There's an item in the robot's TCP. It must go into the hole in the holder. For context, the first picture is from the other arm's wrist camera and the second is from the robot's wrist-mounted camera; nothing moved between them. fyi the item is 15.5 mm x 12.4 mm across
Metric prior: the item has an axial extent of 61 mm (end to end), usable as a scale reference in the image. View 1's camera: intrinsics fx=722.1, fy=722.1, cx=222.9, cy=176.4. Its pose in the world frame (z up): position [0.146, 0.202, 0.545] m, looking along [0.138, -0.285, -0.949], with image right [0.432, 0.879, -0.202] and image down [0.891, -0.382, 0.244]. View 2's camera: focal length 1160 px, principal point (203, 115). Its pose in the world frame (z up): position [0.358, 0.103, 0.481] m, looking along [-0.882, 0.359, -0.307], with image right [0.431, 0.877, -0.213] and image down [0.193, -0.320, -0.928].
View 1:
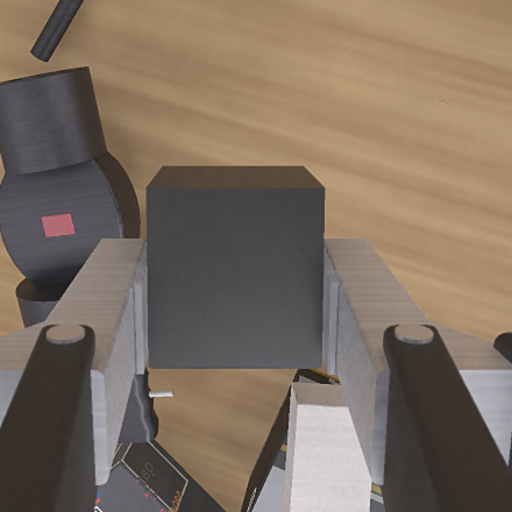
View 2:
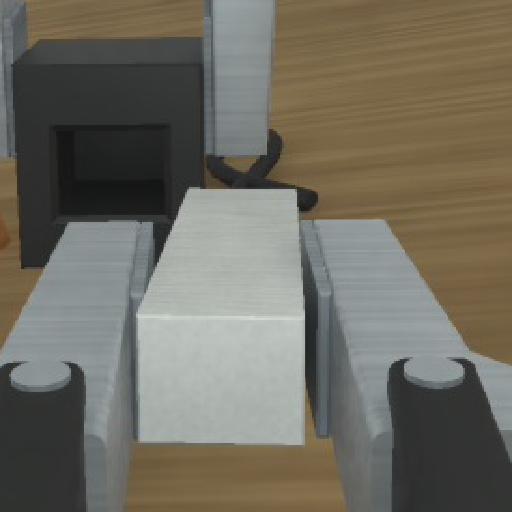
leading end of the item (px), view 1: (332, 394)
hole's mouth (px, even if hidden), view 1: (234, 335)
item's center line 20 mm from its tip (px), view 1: (325, 490)
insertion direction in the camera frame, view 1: [0.00, -0.99, -0.12]
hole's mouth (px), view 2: (110, 174)
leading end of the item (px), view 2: (242, 230)
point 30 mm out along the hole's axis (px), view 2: (92, 230)
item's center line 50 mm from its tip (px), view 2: (226, 342)
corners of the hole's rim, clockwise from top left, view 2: (55, 132), (163, 131), (165, 216), (58, 217)
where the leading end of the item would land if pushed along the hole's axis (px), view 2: (239, 204)
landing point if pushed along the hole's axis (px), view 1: (334, 326)

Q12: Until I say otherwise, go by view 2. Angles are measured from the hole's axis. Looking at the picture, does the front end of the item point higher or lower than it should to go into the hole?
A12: lower

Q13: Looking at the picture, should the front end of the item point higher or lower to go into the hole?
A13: higher

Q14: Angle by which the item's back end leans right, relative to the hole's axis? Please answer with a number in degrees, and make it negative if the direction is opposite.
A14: -4

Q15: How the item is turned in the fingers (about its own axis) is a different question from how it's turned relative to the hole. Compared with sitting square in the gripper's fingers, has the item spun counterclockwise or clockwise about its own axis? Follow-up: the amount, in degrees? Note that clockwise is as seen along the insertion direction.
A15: 0°

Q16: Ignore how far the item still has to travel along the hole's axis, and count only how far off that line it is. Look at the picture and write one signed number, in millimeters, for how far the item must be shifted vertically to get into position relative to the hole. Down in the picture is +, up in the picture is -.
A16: -5 mm

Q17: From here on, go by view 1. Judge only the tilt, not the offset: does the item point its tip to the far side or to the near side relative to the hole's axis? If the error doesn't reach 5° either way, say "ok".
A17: ok
